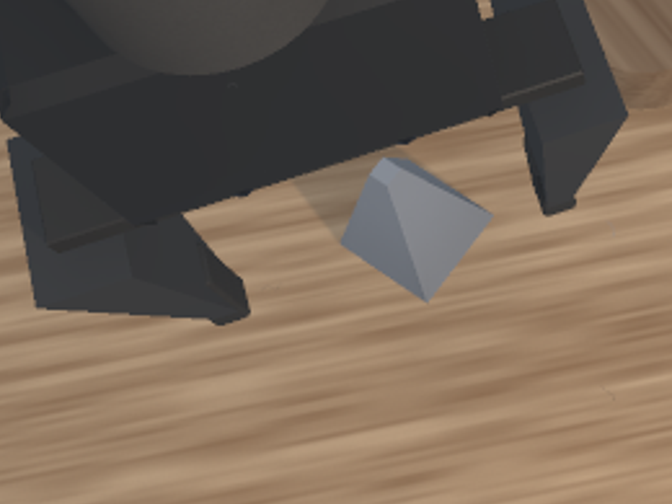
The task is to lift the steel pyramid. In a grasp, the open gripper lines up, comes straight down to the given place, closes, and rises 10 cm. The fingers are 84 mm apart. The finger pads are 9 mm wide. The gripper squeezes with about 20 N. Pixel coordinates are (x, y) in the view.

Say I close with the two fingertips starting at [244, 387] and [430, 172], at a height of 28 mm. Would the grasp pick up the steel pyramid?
Yes
